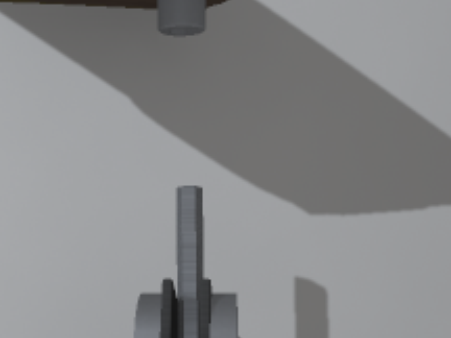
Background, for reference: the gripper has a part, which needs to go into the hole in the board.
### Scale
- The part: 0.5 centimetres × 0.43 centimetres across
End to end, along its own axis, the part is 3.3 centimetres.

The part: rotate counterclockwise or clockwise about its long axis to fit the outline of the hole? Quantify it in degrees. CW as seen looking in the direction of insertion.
Hard to tell from this view: probably between 47° clockwise and 10° clockwise. A closer look or another angle would help.

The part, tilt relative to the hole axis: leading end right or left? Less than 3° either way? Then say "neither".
neither

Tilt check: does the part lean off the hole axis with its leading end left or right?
Right

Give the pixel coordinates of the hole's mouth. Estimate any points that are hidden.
(181, 31)

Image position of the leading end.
(189, 186)

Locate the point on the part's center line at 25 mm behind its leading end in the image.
(191, 320)

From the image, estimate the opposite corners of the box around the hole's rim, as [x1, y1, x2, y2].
[168, 28, 194, 34]

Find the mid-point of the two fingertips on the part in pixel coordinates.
(190, 299)

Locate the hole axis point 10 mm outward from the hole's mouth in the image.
(182, 83)

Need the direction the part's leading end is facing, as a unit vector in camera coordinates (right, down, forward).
[-0.01, -0.99, 0.10]

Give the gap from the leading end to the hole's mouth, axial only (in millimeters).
29 mm

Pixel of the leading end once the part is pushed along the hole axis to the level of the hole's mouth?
(185, 32)

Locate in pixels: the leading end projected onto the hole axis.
(186, 186)

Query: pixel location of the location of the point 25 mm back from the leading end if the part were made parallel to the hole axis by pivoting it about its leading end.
(195, 319)

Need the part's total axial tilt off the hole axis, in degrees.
2°
